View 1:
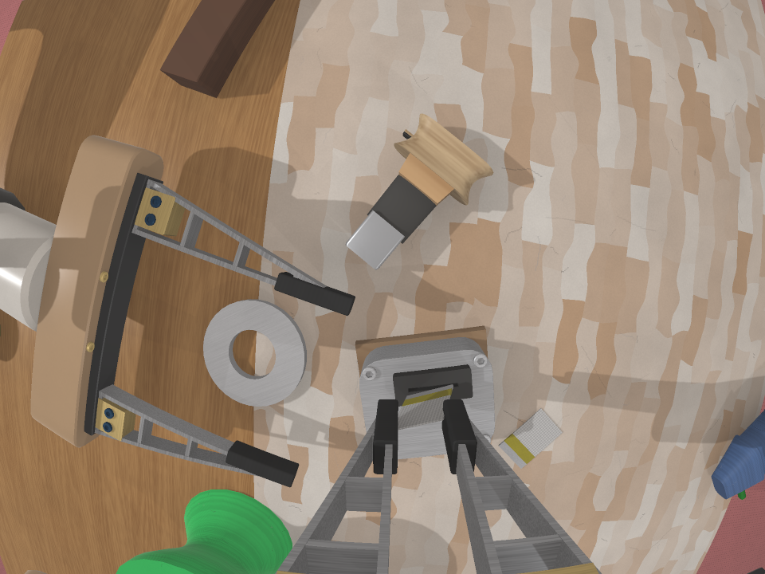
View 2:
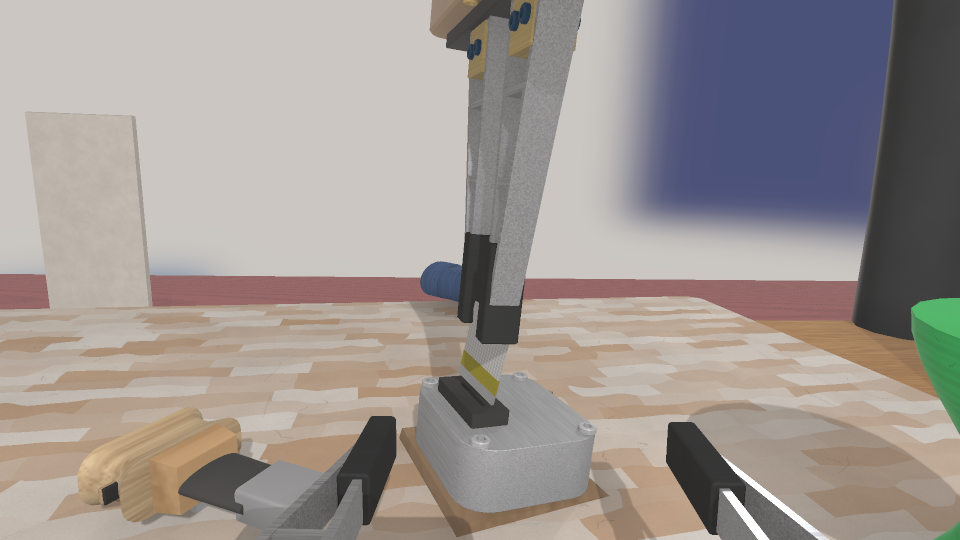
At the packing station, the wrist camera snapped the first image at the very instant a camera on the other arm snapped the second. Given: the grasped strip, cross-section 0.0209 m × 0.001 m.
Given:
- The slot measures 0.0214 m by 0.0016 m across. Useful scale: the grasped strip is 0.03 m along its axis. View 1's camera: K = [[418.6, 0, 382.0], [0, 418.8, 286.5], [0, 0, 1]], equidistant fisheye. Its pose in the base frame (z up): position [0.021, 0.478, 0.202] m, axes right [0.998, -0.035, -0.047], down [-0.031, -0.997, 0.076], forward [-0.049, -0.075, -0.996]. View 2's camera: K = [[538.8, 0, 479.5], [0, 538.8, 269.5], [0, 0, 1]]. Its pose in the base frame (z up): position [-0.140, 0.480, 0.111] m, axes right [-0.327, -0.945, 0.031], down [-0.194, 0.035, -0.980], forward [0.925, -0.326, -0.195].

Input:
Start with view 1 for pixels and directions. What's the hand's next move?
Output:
Tilt the grasped strip's tail end 14° right, pivoting on its leading end. Twist it 14° clockwise, as seen from its tail end. Shift the grasped strip 1.8 mm right. Then slide it straight in.
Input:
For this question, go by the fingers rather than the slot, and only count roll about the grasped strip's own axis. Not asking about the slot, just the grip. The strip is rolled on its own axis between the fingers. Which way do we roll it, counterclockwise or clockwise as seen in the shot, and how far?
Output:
Clockwise, 21°
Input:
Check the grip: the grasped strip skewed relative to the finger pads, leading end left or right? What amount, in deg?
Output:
13° right
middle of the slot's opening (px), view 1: (433, 387)
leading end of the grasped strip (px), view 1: (429, 391)
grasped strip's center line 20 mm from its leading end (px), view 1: (421, 412)
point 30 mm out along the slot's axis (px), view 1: (439, 418)
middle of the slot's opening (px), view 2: (472, 393)
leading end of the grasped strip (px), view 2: (475, 388)
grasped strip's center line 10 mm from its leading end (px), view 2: (481, 364)
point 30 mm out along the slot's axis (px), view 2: (480, 313)
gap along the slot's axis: 2.6 mm
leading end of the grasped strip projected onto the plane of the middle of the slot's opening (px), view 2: (474, 394)
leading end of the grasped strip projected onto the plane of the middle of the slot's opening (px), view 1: (429, 388)
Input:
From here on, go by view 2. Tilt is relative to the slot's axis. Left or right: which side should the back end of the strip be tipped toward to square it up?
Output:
Left
